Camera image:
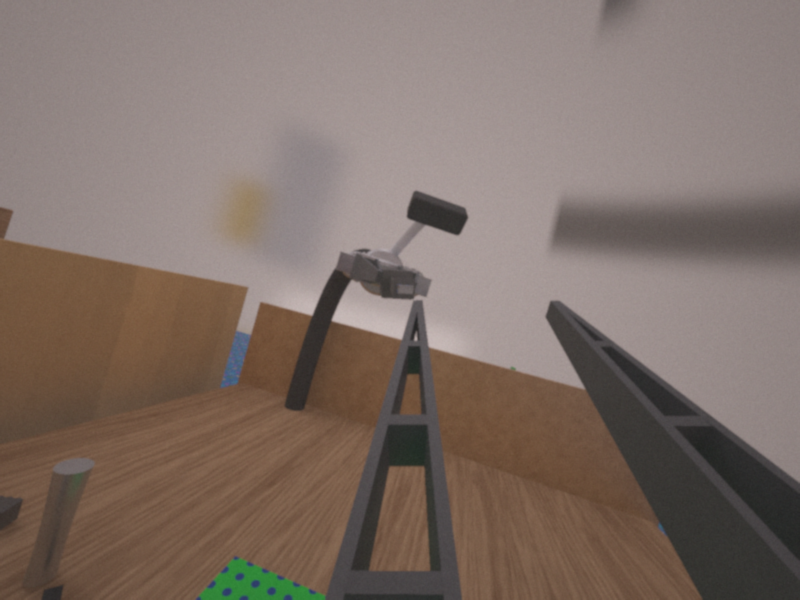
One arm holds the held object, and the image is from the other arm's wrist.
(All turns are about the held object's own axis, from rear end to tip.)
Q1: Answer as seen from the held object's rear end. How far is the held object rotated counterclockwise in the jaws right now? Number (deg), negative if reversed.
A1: -13.3

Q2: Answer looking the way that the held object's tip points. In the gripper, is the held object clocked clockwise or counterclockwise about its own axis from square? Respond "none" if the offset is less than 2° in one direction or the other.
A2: clockwise
